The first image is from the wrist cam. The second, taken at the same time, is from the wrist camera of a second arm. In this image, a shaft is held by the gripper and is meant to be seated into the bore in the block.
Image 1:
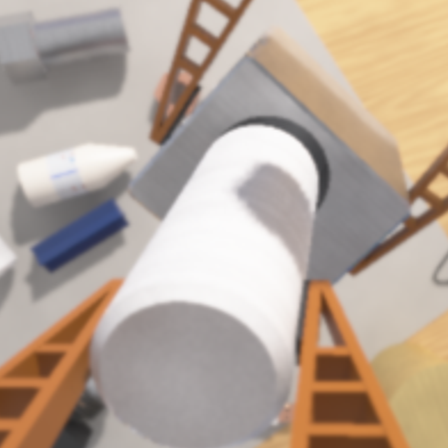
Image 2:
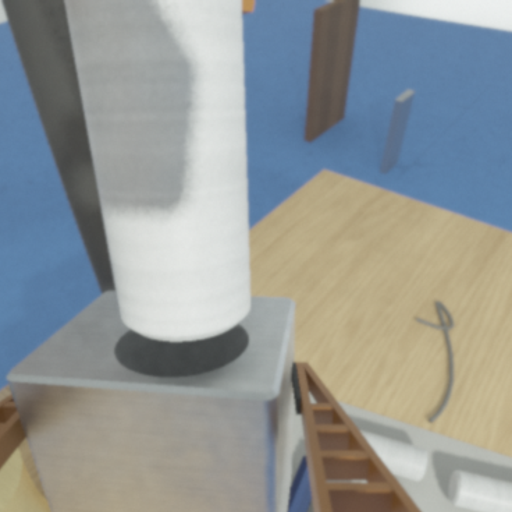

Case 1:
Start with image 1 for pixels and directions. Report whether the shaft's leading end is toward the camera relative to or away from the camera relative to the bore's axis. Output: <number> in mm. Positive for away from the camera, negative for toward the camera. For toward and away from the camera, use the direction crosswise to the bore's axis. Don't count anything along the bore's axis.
-0.1
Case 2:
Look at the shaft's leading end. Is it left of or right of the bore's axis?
Left
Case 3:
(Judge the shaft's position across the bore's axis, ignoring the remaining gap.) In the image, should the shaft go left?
No
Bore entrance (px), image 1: (268, 175)
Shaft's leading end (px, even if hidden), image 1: (259, 181)
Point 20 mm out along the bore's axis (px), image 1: (259, 202)
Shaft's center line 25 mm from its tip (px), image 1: (245, 219)
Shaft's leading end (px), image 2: (187, 315)
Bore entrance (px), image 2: (182, 341)
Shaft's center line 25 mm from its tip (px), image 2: (175, 202)
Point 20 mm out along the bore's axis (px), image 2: (173, 258)
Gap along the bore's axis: 6.4 mm
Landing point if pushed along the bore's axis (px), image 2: (190, 340)
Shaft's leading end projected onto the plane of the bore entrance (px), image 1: (262, 172)
